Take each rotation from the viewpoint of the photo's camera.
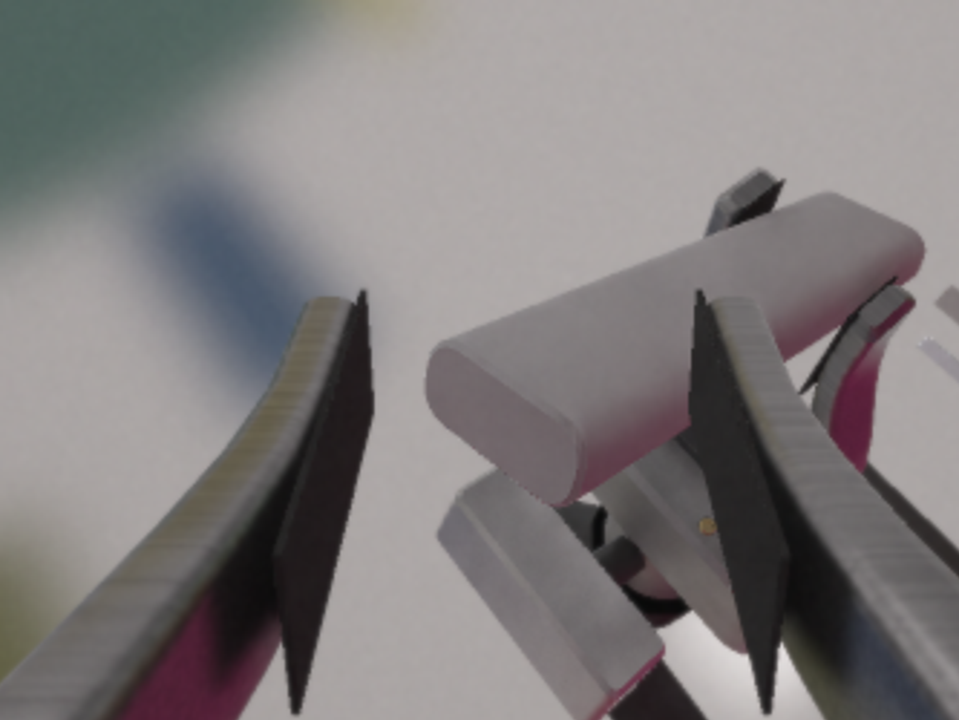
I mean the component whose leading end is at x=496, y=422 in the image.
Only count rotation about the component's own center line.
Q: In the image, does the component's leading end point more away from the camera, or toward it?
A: Toward

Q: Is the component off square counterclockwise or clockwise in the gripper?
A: Counterclockwise
